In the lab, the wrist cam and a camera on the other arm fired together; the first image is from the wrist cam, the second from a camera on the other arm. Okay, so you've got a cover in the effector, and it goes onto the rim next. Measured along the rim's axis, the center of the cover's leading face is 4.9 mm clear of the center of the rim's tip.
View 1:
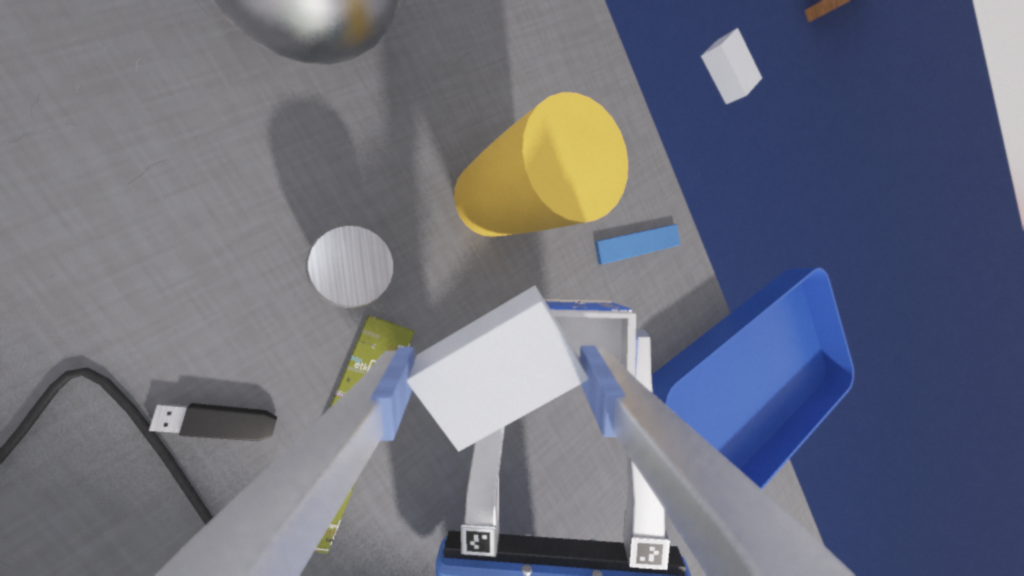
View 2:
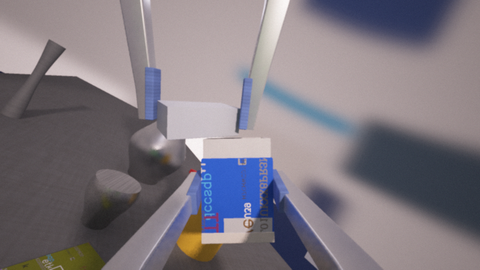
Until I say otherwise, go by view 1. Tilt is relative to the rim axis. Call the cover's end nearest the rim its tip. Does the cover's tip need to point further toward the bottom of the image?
Yes
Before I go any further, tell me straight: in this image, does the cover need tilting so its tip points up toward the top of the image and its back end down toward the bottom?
No
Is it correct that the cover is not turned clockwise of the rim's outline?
Yes
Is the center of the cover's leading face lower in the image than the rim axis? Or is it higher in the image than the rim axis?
lower
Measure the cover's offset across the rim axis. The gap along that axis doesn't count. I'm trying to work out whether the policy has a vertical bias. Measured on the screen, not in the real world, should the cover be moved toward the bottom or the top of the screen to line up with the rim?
Top
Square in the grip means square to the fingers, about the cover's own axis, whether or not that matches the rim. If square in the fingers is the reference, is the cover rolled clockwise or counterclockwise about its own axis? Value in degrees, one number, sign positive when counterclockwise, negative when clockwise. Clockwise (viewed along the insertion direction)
31.5
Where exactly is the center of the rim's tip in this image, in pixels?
(573, 347)
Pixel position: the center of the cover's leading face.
(497, 354)
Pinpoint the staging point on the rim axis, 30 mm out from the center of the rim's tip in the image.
(581, 363)
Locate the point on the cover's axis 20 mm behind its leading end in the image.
(498, 379)
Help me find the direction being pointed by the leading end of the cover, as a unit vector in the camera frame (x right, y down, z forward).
[-0.02, -0.25, 0.97]
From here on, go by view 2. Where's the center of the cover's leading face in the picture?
(197, 132)
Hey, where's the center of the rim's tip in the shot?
(236, 138)
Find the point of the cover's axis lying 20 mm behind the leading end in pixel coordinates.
(199, 104)
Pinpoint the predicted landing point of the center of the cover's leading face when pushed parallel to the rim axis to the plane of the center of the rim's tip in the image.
(197, 138)
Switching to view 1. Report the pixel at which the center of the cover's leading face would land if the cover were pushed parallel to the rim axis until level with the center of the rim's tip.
(498, 351)
